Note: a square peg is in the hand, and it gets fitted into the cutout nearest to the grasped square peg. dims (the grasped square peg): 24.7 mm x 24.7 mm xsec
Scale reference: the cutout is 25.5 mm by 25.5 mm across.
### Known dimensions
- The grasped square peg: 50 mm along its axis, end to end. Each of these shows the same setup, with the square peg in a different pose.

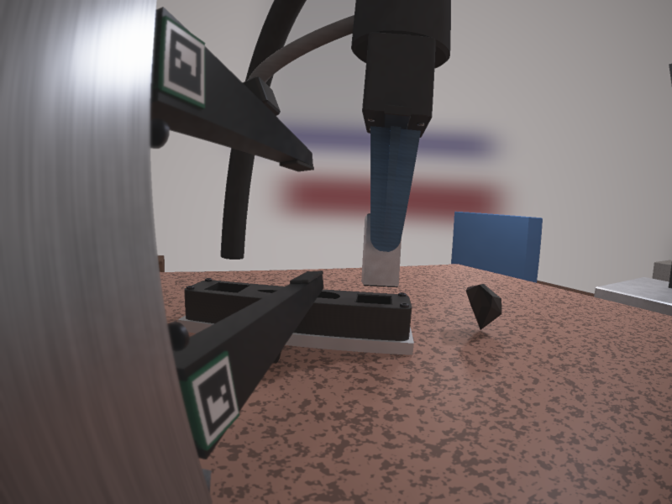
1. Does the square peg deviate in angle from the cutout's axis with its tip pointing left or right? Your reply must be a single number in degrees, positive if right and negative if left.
0

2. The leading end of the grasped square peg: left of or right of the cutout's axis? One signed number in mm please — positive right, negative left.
+3.2

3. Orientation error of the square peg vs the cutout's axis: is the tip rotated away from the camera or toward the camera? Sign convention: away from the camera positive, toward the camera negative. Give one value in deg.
-7

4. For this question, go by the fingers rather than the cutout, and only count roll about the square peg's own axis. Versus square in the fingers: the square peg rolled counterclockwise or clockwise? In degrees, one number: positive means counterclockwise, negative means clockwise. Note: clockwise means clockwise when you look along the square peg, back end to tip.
+6
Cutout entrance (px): [373, 298]
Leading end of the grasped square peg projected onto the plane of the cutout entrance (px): [378, 300]
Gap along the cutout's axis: 11.7 mm

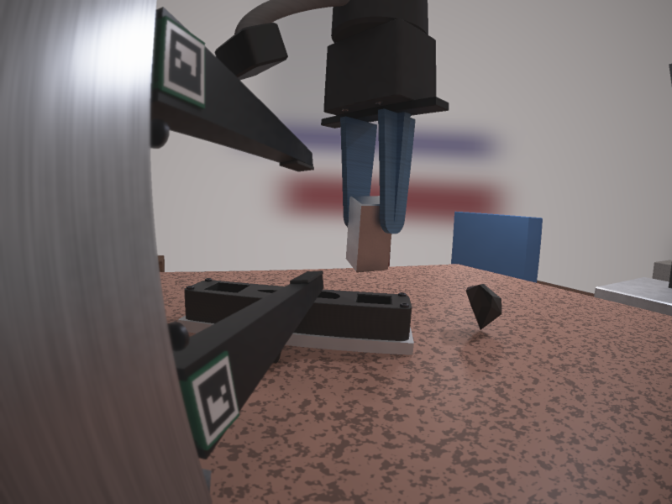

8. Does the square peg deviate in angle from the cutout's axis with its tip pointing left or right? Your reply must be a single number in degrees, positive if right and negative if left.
-2

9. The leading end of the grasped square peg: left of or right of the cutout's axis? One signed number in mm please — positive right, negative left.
-7.1

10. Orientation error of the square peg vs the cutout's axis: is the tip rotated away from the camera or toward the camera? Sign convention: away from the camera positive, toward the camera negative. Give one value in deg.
+15

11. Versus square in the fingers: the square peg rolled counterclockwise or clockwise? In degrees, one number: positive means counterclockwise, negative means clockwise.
-25
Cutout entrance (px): [373, 298]
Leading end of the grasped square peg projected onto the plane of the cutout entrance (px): [364, 295]
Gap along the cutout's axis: 24.0 mm

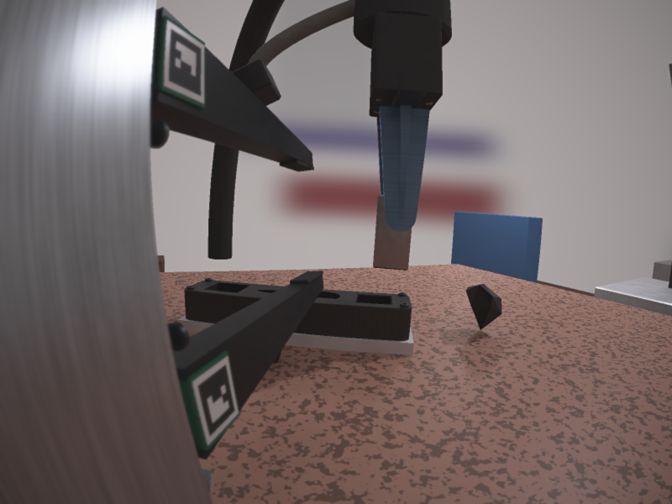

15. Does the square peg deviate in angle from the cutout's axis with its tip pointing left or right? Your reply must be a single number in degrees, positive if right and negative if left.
-1

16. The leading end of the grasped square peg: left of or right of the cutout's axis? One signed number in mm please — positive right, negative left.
+11.0

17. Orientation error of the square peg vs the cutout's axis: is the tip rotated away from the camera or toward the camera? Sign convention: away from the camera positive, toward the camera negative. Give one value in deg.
+3

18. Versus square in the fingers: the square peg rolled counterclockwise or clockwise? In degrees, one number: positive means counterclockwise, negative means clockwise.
-7
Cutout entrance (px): [373, 298]
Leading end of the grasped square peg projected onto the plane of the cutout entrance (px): [388, 300]
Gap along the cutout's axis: 26.0 mm

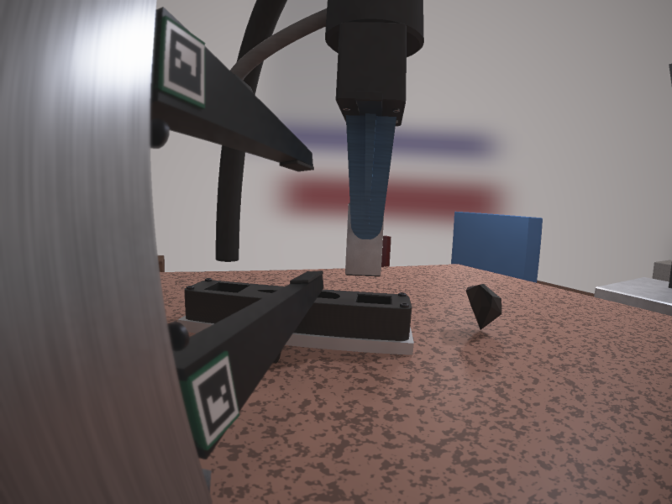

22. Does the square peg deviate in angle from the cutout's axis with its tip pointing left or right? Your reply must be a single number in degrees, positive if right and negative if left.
0

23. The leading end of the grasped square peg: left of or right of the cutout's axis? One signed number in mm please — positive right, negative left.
-9.6

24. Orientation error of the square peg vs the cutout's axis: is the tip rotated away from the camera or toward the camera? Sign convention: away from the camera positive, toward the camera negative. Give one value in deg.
-3

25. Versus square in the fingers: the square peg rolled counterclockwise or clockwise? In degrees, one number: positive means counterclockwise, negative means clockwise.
+6
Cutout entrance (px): [373, 298]
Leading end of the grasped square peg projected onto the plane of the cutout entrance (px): [360, 299]
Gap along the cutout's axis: 19.2 mm

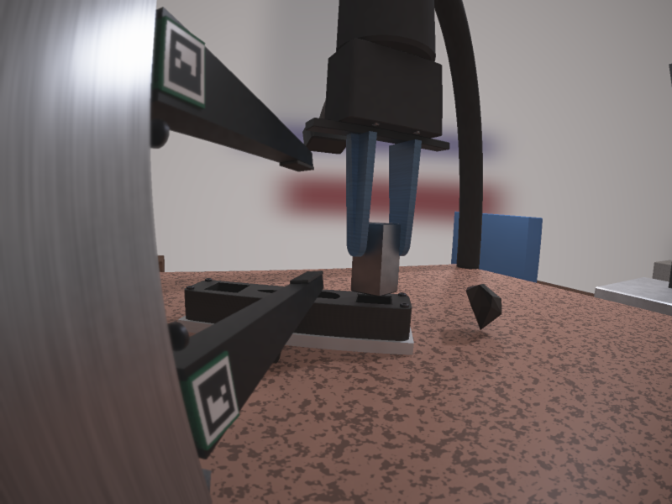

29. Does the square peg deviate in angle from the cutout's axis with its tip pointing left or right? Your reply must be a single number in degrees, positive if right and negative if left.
0

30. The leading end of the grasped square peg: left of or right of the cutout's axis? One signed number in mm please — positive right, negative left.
0.0

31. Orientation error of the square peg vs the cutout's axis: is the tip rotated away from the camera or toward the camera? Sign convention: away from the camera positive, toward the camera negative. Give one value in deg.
-1

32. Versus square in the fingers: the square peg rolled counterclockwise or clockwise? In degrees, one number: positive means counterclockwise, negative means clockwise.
+26
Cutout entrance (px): [373, 298]
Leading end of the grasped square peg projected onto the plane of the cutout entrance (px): [373, 300]
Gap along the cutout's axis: 6.4 mm

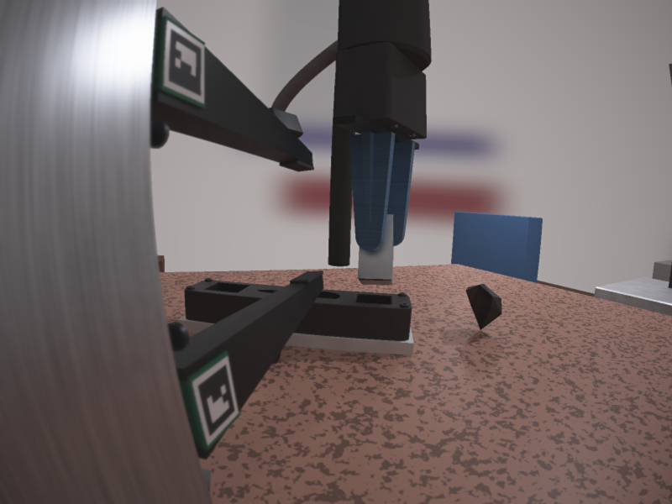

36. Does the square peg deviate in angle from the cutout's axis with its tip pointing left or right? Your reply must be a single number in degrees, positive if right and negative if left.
+1

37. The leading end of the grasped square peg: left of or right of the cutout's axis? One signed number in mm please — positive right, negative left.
+0.7

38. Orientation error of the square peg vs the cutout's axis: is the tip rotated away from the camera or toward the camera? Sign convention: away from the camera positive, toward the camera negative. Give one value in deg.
-20

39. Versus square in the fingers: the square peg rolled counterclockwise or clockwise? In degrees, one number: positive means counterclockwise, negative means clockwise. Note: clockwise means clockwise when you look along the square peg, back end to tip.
+24
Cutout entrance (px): [373, 298]
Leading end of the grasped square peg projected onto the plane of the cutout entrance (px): [374, 297]
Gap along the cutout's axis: 11.4 mm

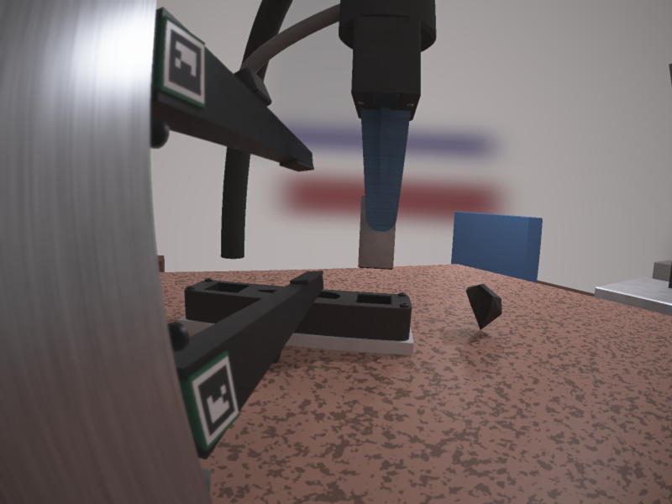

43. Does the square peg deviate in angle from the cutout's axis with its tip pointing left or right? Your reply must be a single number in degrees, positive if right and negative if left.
0

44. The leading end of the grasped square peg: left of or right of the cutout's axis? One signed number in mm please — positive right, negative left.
0.0

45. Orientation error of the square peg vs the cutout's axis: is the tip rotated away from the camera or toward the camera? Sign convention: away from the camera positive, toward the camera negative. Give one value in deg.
0

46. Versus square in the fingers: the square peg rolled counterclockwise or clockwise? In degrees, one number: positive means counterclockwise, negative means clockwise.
0
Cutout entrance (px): [373, 298]
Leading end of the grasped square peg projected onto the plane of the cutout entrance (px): [373, 298]
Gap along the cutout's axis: 24.8 mm

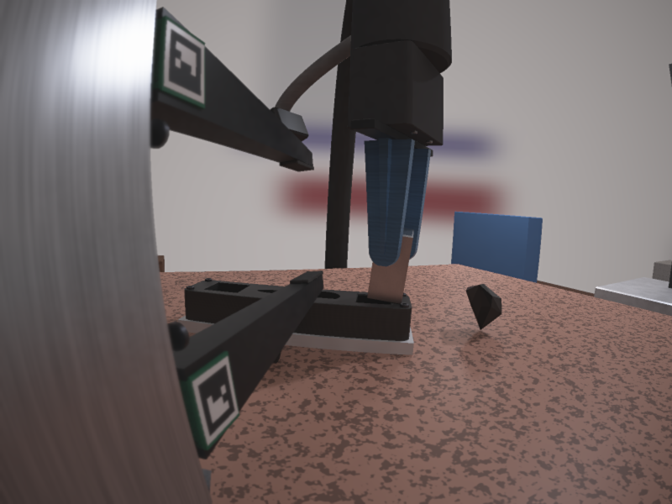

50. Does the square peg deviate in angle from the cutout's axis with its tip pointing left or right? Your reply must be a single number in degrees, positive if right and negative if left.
-5

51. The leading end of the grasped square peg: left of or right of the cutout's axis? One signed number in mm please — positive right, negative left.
+8.6

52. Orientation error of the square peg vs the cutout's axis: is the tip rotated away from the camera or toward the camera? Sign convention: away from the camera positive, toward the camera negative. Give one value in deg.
+9

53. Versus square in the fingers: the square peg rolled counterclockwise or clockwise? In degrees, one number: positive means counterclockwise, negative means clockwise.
+20
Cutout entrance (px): [373, 298]
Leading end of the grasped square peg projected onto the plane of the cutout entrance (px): [385, 299]
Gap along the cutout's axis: 3.1 mm
